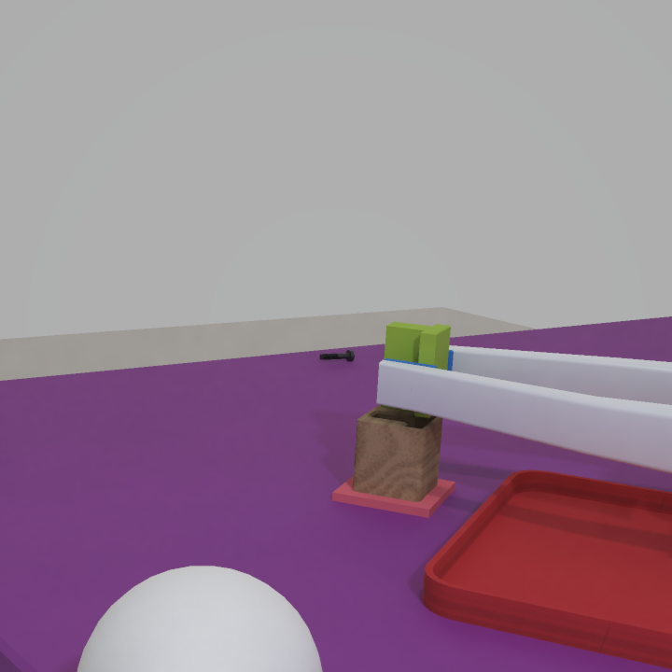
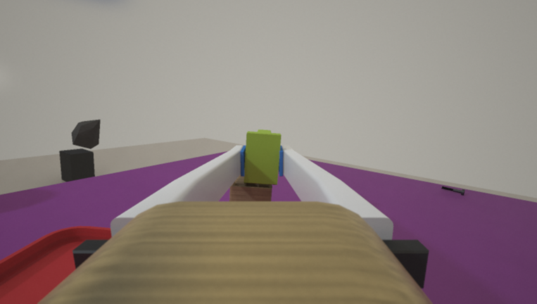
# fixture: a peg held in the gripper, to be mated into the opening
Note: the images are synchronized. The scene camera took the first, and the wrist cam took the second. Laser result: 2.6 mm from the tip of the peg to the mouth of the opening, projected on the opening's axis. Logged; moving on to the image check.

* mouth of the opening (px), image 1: (400, 417)
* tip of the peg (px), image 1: (410, 408)
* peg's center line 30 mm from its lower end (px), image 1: (415, 338)
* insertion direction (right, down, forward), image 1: [-0.06, 0.98, 0.18]
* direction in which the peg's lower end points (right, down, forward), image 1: [-0.06, 0.98, 0.18]
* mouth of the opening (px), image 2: (252, 181)
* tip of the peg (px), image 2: (260, 179)
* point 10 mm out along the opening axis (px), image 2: (253, 168)
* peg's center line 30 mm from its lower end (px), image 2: (263, 138)
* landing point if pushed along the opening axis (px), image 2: (260, 182)
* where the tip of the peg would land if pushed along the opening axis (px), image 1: (410, 415)

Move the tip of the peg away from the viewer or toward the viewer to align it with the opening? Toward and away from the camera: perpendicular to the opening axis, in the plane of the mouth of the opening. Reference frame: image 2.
away

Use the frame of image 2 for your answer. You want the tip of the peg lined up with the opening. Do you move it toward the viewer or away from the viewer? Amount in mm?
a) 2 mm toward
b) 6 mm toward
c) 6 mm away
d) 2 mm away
d

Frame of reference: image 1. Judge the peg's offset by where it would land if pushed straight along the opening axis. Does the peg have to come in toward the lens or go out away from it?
in

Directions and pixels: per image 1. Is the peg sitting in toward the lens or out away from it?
out
